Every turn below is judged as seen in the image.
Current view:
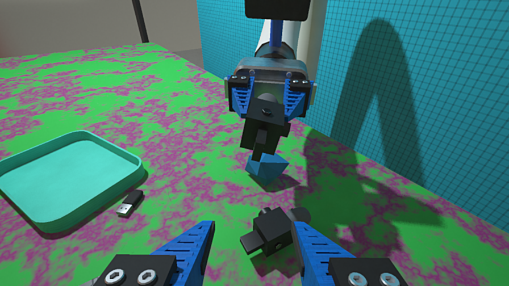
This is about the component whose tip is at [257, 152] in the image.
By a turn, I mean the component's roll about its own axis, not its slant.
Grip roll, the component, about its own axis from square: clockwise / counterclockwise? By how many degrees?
clockwise, 10°
